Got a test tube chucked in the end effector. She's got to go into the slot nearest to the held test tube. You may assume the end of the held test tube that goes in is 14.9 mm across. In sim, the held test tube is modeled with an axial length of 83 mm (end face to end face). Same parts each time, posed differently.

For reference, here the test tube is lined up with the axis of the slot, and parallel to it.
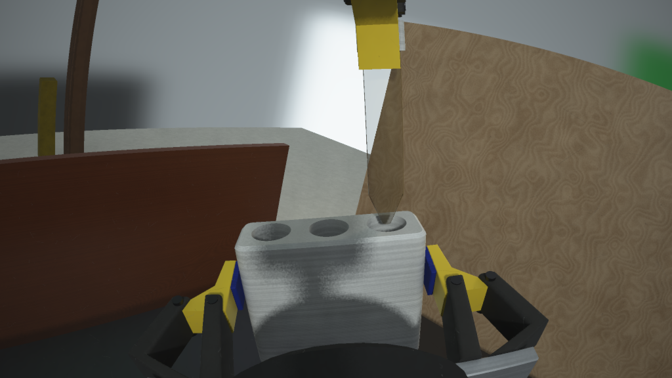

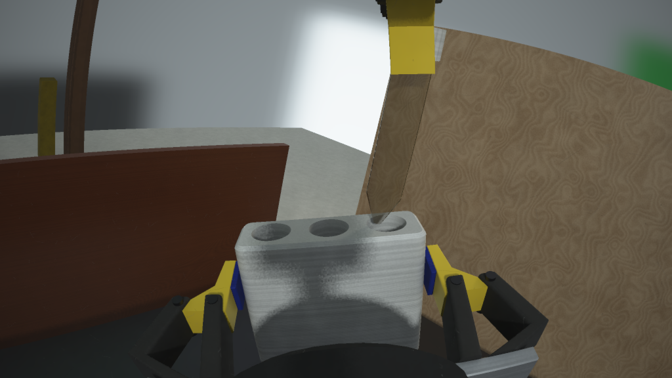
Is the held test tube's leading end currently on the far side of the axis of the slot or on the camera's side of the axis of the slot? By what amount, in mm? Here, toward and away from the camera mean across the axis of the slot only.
Far side, 0.1 mm

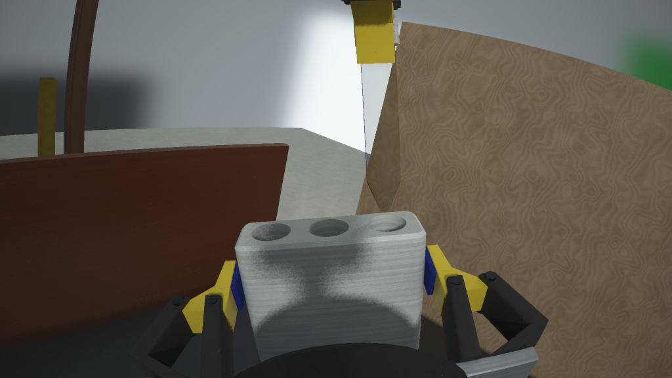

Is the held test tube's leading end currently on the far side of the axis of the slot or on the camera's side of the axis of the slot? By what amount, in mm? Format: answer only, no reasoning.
Far side, 5.7 mm

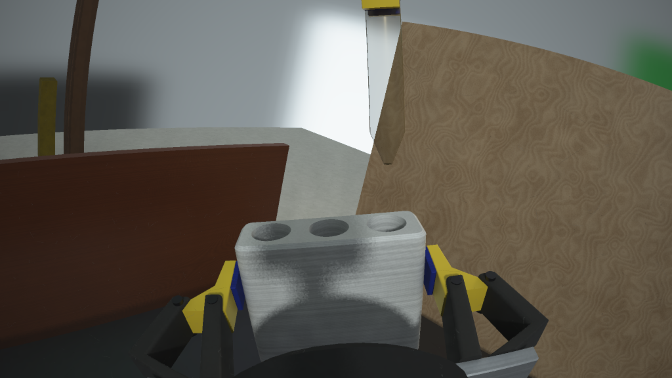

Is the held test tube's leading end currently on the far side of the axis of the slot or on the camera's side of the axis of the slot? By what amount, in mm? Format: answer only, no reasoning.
Far side, 6.3 mm

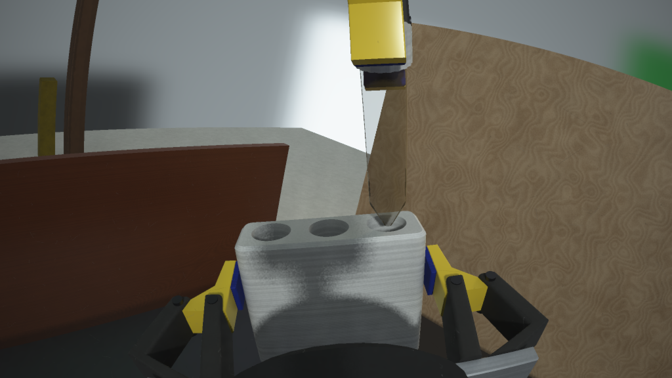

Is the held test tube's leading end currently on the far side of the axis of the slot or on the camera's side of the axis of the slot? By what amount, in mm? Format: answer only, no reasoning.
Camera's side, 2.1 mm

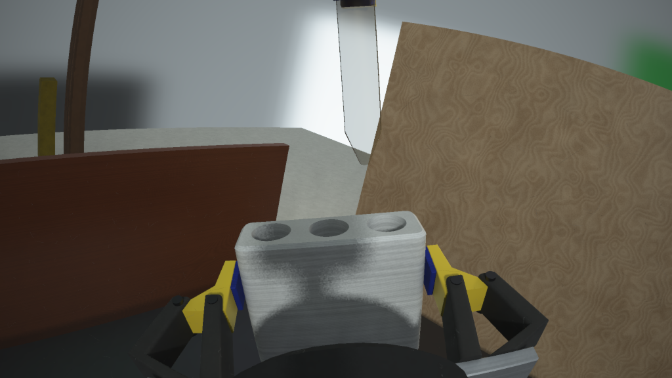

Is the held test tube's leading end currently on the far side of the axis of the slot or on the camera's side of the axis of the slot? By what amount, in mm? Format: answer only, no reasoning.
Far side, 0.9 mm

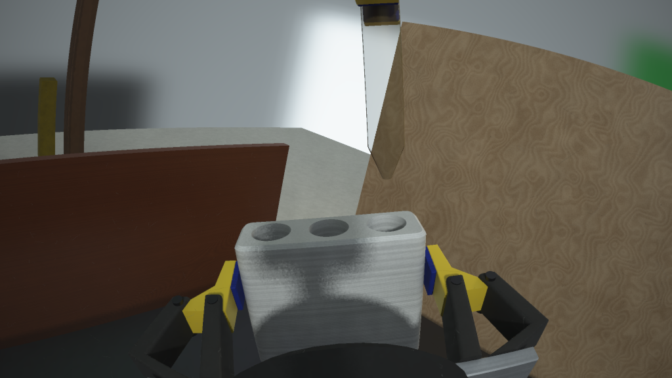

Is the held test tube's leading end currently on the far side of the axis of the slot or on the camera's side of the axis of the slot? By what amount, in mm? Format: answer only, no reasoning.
Camera's side, 1.1 mm

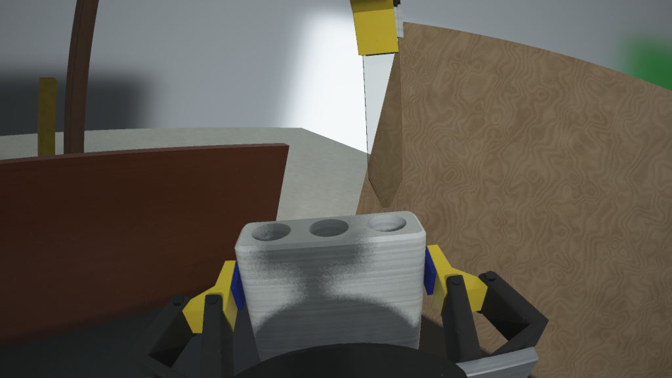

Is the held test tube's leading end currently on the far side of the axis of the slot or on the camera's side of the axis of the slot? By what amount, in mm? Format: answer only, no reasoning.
Far side, 5.3 mm
